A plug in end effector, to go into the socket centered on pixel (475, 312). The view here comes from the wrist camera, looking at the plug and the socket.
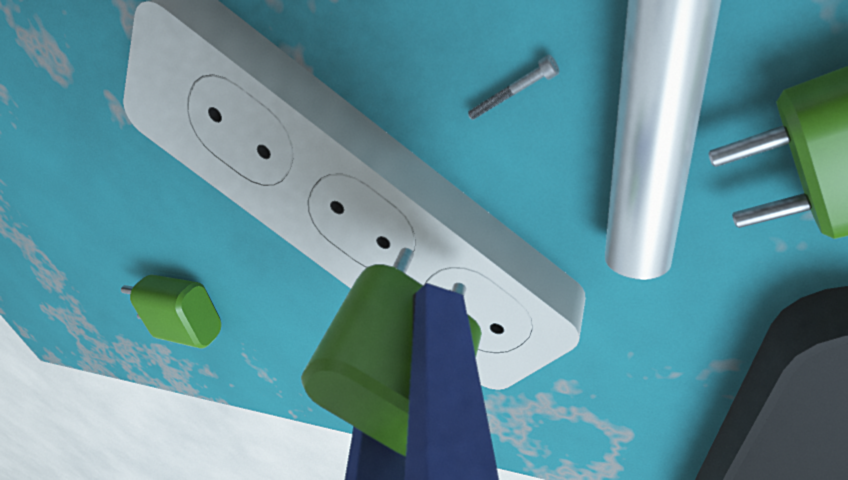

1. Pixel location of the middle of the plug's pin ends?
(433, 269)
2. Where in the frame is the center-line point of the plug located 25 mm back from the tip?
(409, 331)
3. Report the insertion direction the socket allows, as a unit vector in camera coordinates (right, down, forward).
[0.35, -0.56, 0.75]
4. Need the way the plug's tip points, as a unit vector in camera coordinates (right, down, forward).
[0.27, -0.60, 0.75]
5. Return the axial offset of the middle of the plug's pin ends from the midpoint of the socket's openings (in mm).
11
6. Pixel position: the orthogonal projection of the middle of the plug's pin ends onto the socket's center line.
(466, 334)
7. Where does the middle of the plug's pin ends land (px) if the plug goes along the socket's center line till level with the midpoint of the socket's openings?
(445, 249)
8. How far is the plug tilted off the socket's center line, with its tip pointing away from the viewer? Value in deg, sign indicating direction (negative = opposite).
0.0
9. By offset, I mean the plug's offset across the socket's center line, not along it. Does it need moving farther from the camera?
Yes.
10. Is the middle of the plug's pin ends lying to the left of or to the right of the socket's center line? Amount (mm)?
17 mm left
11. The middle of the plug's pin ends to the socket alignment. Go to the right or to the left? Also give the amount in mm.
17 mm right
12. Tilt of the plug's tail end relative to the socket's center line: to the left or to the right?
Right
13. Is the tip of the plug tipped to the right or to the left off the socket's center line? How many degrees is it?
4.7° left
